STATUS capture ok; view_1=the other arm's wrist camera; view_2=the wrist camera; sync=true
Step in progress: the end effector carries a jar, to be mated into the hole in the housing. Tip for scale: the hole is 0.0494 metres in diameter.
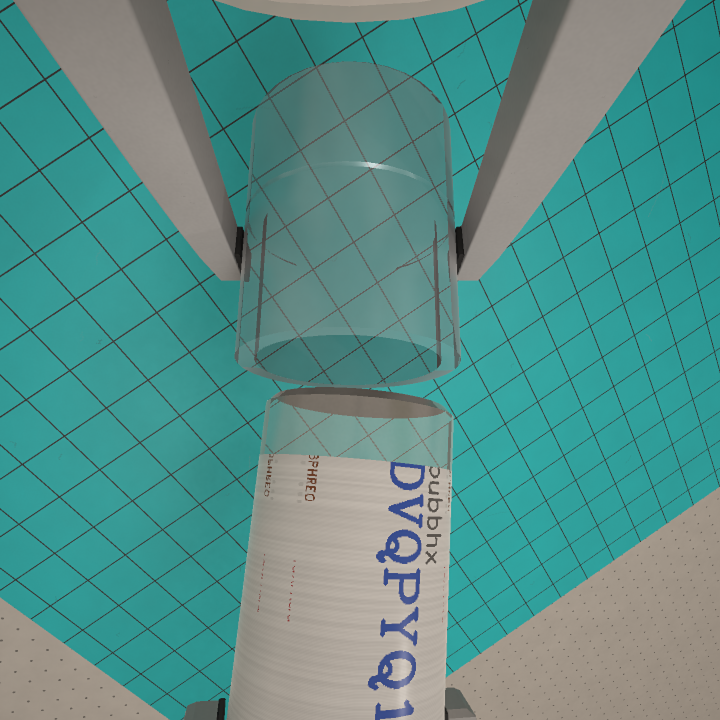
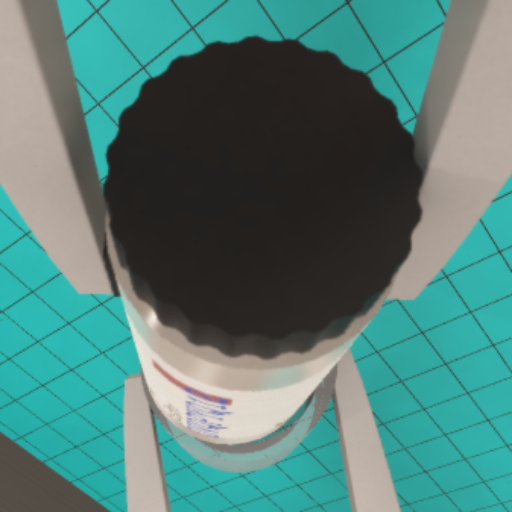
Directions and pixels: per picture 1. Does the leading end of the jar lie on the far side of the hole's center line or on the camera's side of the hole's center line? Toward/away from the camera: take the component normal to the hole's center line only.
Camera's side

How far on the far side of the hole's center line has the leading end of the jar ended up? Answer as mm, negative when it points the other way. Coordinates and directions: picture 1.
-1

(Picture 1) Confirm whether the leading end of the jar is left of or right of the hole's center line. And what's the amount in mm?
3 mm right

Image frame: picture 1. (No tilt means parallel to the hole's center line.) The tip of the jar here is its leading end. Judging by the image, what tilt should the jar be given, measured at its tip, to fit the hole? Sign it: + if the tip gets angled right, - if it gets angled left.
-4°

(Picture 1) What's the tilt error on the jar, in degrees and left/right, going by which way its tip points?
4° right

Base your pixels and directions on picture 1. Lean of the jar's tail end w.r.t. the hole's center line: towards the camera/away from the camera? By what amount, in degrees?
1° away
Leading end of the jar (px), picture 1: (359, 405)
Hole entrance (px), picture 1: (347, 364)
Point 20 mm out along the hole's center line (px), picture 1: (346, 439)
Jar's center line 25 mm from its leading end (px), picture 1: (352, 505)
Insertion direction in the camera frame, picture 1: [0.01, -0.96, 0.27]
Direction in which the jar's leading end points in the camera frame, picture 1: [0.08, -0.97, 0.24]
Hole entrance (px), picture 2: (238, 363)
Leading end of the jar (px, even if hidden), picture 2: (228, 362)
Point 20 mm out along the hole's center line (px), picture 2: (238, 349)
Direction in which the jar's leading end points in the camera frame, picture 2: [-0.05, 0.14, 0.99]
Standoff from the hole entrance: 11 mm
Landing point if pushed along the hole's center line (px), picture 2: (228, 369)
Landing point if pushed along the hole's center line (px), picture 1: (360, 362)
